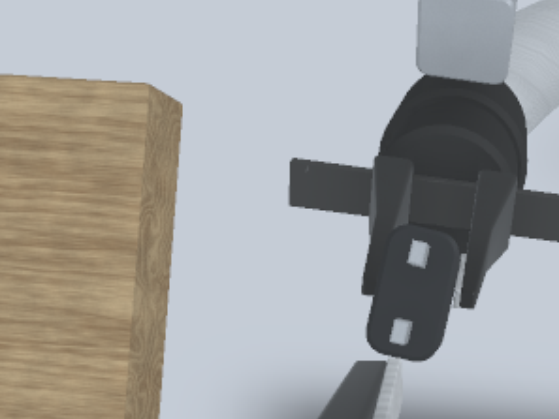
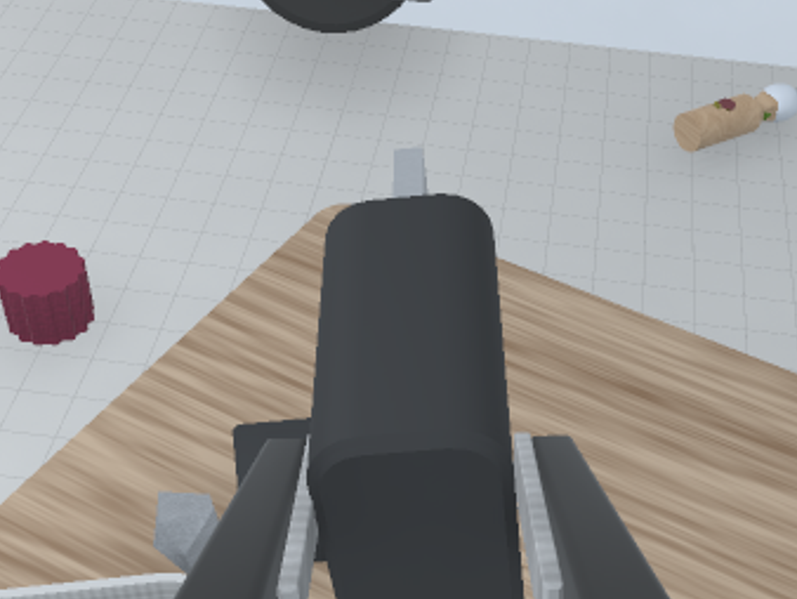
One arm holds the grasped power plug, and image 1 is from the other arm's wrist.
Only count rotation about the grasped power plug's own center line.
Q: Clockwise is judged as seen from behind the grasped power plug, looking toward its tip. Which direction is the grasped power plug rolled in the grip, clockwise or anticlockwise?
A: anticlockwise
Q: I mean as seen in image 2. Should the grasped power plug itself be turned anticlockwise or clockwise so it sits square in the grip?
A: clockwise
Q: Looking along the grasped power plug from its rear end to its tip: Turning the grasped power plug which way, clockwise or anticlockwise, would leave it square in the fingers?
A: clockwise
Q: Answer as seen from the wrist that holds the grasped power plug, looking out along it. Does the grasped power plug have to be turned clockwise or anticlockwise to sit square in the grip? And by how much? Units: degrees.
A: 6° clockwise
